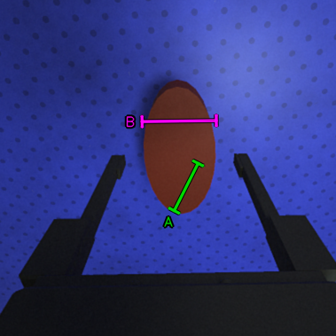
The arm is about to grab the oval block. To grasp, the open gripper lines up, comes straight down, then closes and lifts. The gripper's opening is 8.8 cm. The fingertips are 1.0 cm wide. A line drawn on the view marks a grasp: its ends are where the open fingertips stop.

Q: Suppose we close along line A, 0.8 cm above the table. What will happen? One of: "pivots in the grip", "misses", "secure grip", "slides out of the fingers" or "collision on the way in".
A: collision on the way in
